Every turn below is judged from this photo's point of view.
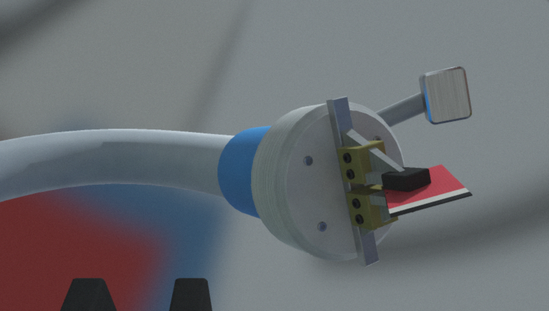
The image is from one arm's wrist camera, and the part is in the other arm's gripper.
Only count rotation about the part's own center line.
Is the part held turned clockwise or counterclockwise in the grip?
counterclockwise
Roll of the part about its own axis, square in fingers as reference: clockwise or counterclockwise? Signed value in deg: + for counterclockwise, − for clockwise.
+7.0
